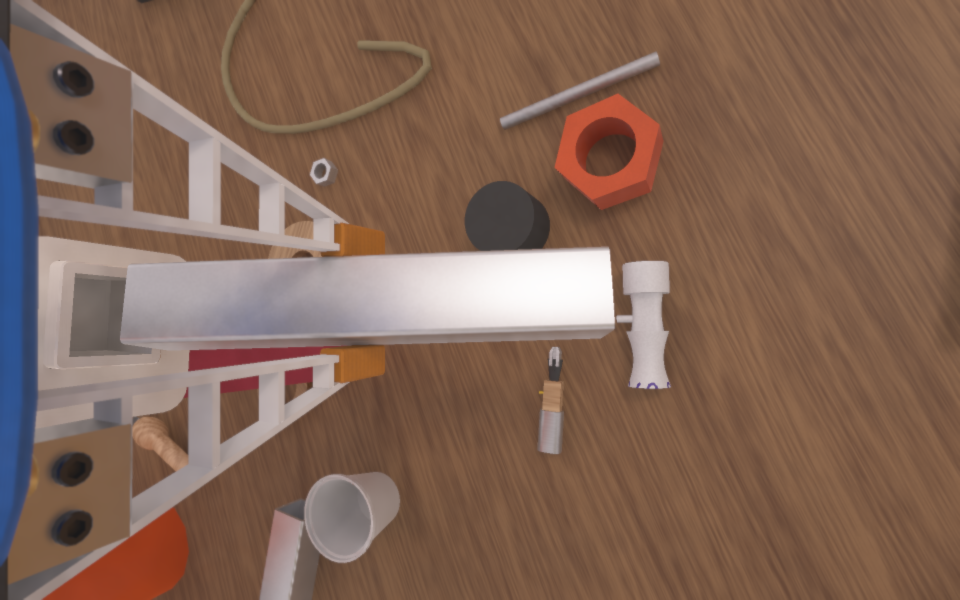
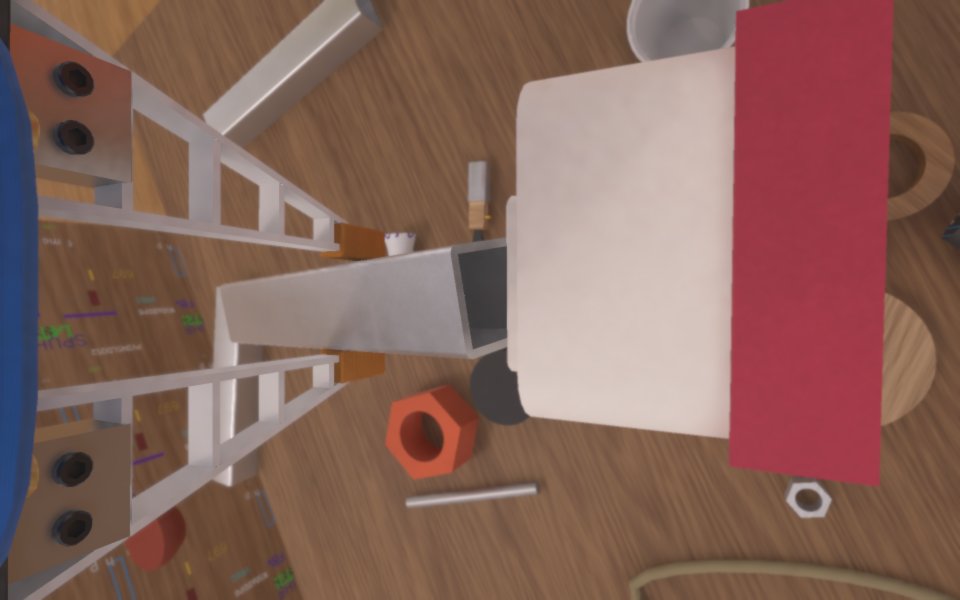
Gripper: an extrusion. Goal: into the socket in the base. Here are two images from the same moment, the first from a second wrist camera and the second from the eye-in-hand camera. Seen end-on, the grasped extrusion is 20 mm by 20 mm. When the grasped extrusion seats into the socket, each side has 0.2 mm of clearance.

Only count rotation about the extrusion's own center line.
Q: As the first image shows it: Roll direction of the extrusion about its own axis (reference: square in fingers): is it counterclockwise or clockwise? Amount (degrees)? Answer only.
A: 10 deg clockwise

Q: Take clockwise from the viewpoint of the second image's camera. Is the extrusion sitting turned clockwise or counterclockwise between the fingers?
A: counterclockwise

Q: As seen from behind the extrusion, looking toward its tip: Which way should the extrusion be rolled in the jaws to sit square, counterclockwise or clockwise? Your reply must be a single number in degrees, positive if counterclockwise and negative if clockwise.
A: 10

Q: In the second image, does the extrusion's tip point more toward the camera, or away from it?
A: toward
